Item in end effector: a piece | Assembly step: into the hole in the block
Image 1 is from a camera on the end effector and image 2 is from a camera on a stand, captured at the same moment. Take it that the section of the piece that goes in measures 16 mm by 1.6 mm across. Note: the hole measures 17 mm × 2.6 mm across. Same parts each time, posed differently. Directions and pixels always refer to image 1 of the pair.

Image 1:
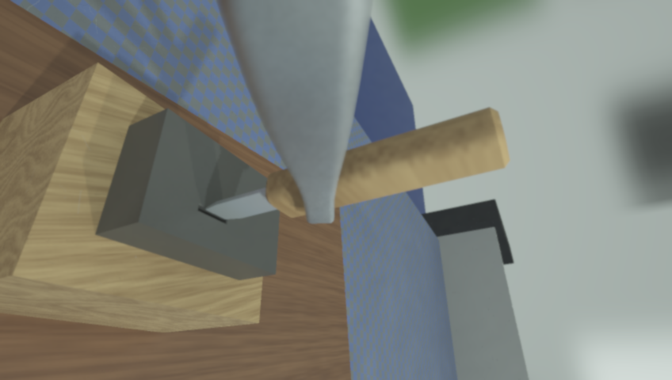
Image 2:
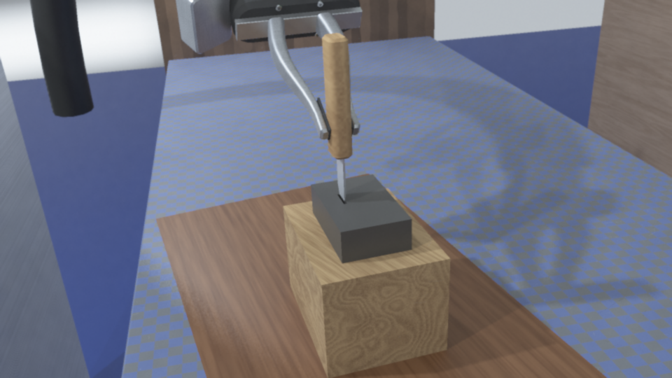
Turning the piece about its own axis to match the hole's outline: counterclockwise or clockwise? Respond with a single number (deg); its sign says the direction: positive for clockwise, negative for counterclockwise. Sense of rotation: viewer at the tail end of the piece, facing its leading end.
0.0

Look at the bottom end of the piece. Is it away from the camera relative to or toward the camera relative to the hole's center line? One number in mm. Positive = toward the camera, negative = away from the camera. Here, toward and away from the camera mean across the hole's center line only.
0

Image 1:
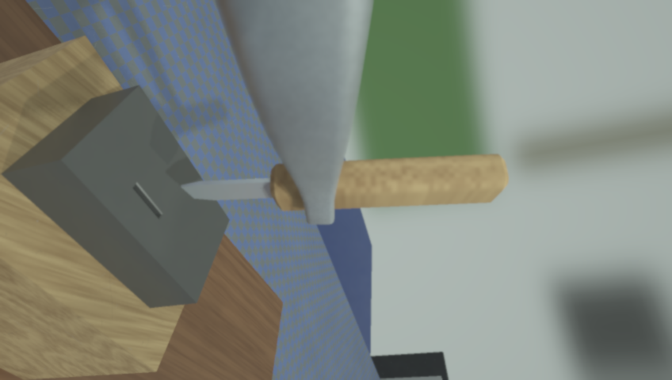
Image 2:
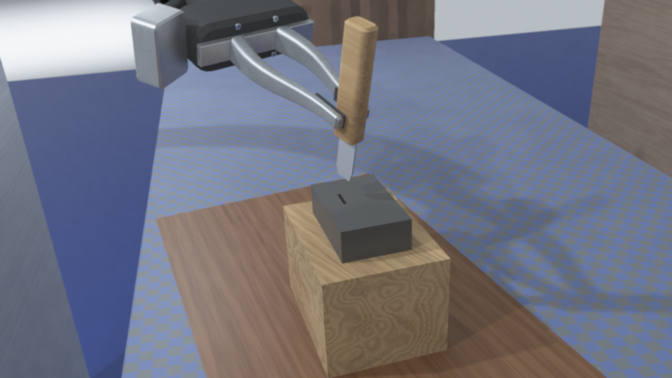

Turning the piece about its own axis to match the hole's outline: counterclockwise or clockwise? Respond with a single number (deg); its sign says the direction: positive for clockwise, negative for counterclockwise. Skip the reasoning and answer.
27.1

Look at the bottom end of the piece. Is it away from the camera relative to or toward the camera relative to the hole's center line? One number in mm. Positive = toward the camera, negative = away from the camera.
-2
